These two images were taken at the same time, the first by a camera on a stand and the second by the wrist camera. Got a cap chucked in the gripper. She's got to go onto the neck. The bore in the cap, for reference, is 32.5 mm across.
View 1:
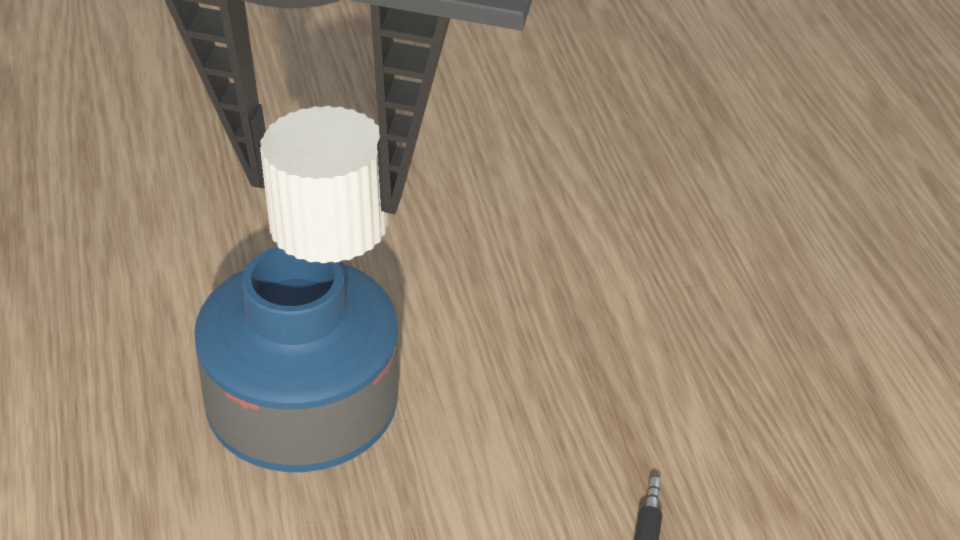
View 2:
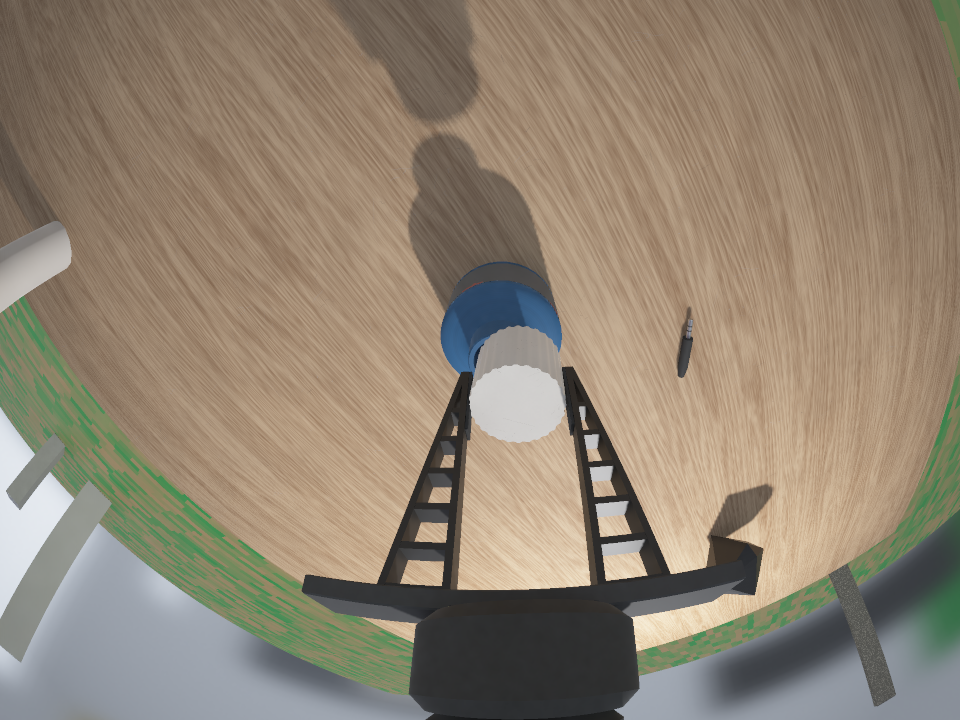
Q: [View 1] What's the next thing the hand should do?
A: Tilt the cap's tail end 3° nearer to the camera, pivoting on its leading end. Shift the cap 12 mm to the left and 6 mm nearer to the camera. Then push it straight on.
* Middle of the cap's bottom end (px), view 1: (328,224)
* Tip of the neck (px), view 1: (292,276)
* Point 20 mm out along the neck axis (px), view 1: (289,229)
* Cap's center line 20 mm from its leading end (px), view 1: (324,173)
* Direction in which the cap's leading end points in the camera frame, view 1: [-0.01, 0.75, 0.66]
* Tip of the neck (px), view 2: (500,362)
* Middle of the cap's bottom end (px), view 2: (519,363)
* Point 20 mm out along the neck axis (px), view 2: (499,386)
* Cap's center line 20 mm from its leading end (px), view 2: (518,388)
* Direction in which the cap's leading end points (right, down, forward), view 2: [0.11, -0.50, 0.86]
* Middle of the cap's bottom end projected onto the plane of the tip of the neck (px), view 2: (518,344)
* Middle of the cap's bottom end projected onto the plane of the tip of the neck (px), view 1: (330,262)

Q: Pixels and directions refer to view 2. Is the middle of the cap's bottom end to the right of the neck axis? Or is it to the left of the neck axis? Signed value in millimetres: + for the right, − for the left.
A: +9

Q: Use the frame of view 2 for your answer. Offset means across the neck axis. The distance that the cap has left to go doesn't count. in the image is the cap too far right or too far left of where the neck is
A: too far right
